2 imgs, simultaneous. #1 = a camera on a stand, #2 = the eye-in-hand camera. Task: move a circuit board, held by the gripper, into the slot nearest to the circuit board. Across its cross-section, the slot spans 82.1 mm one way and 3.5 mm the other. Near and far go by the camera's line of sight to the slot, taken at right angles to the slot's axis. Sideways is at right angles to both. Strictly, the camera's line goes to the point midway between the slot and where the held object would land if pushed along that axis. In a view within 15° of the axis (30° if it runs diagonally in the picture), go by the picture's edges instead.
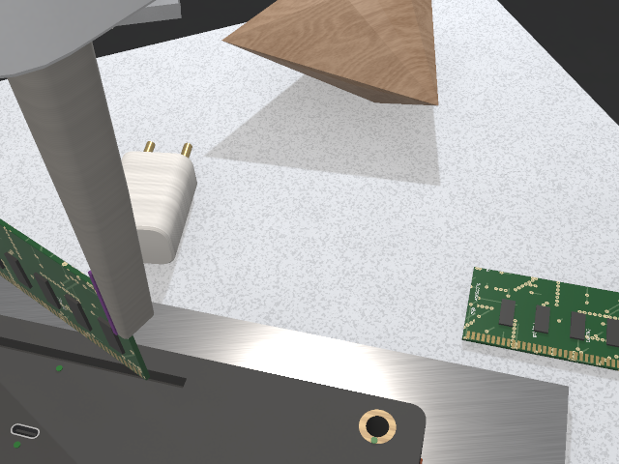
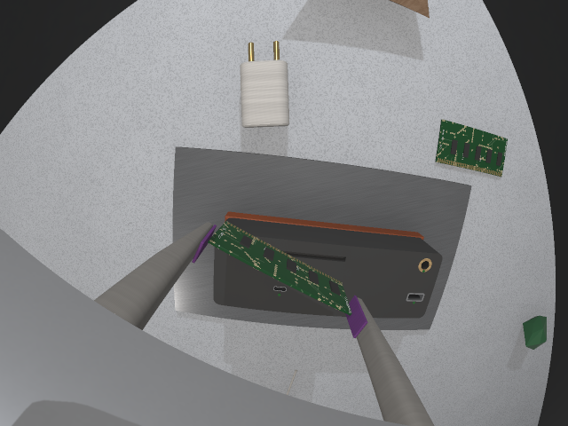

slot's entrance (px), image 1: (66,356)
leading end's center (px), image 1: (59,315)
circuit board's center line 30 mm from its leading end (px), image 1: (26,251)
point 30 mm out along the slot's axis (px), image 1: (36,302)
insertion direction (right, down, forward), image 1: [0.05, 0.66, 0.75]
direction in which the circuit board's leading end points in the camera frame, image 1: [0.07, 0.69, 0.72]
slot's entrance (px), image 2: (284,253)
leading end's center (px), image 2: (284,253)
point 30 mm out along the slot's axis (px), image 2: (284,273)
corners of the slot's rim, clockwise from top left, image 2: (222,243), (346,256), (345,261), (222,248)
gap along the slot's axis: 15 mm
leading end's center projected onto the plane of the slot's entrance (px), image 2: (284,245)
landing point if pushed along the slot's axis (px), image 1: (73,341)

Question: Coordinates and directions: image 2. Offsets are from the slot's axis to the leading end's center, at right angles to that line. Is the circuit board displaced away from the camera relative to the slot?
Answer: No

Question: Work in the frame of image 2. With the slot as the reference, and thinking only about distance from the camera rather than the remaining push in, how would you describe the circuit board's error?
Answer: Closer to the camera than the target

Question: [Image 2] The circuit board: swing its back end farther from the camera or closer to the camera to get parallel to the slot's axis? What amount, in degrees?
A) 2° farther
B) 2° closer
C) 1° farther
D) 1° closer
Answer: A

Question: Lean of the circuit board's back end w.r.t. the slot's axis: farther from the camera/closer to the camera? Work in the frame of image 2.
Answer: closer

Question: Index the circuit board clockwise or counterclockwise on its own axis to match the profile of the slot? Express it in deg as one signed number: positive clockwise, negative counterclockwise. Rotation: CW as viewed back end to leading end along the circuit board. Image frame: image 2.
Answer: -22

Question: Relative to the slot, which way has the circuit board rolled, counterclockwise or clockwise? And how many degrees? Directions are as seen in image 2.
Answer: clockwise, 22°

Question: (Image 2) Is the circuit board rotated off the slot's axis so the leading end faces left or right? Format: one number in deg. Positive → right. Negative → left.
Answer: 2

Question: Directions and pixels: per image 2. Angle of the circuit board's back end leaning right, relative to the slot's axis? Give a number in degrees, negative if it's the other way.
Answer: -2

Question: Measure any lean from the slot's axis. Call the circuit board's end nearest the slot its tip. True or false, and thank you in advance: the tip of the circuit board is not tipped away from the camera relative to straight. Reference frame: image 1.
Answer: True

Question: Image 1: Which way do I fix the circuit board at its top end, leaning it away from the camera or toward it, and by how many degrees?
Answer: Toward the camera, 3°
